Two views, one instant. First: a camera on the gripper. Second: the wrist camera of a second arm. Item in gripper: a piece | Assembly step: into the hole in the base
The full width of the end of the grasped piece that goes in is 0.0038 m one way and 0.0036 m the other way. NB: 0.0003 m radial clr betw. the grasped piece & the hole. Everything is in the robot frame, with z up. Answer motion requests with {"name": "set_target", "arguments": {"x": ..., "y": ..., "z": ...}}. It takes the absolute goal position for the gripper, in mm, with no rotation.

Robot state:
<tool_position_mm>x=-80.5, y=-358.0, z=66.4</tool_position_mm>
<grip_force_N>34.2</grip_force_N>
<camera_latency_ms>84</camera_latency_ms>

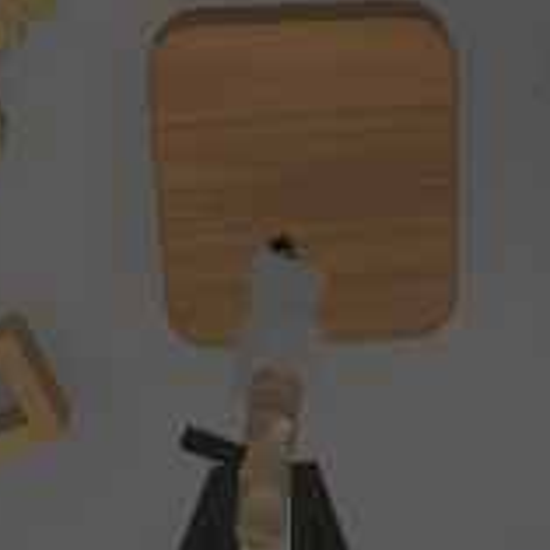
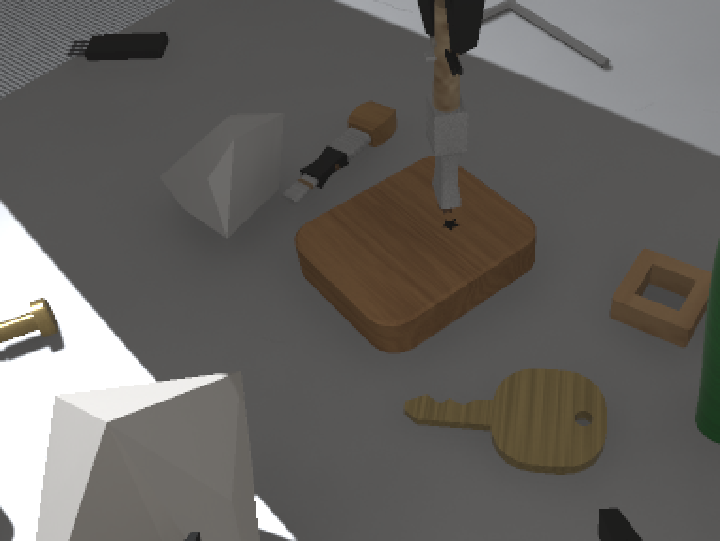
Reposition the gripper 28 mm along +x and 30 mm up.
{"name": "set_target", "arguments": {"x": -52.5, "y": -358.0, "z": 96.4}}
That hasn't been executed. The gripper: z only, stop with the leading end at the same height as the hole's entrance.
{"name": "set_target", "arguments": {"x": -80.5, "y": -358.0, "z": 61.6}}
